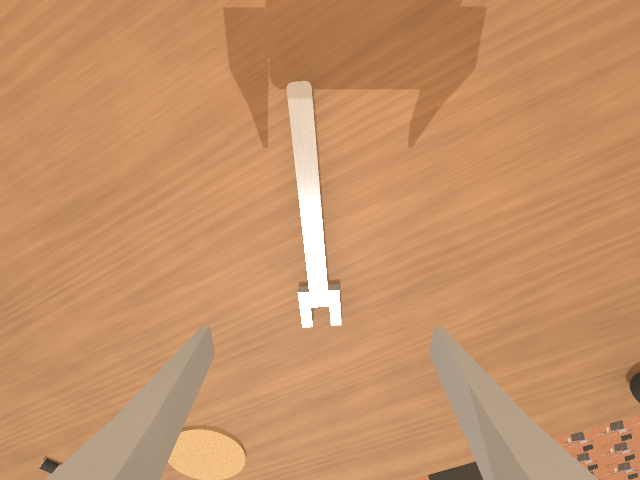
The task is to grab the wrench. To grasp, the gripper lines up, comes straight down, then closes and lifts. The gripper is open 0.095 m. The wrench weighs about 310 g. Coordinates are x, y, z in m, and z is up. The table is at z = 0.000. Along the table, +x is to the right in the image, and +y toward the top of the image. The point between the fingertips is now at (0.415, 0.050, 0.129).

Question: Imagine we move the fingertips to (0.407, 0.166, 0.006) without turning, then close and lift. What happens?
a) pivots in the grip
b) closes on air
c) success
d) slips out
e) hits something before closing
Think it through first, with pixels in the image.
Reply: Open fingertips: (240, 78) and (379, 78)
Their height above the table: 0.006 m
Way in: clear.
The fingers overlap it by 0.004 m from their tips.
Width at the pads: 0.016 m
Once gripped, the pads press on it head-on.
Weight: about 310 g
Center of mass: (313, 233), 0.110 m horizontally from the middle of where it's gripped
That's more twist than the pads can resist.
Answer: a

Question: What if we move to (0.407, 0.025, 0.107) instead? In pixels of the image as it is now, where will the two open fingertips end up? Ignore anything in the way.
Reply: (219, 347) and (394, 348)
